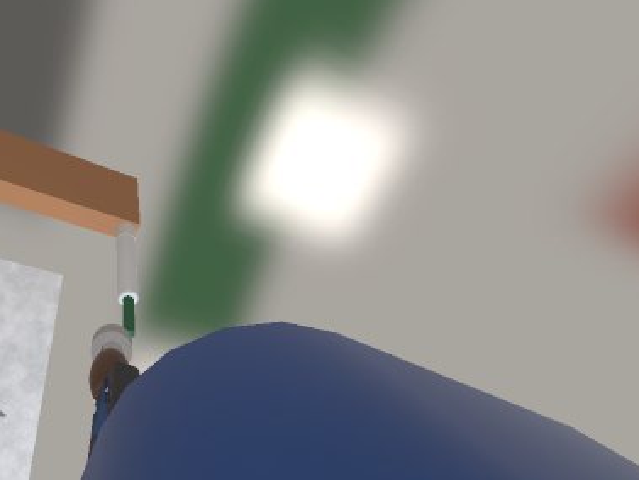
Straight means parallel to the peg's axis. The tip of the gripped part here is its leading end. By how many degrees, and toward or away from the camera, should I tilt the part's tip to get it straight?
33 degrees, toward the camera.

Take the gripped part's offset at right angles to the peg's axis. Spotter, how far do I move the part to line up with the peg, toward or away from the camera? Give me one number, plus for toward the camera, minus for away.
-5.3 mm

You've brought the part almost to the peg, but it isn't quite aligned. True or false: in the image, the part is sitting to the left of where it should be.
True

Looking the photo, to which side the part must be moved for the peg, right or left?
Right

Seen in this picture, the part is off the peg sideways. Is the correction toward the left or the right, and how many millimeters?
Toward the right, 7.6 mm
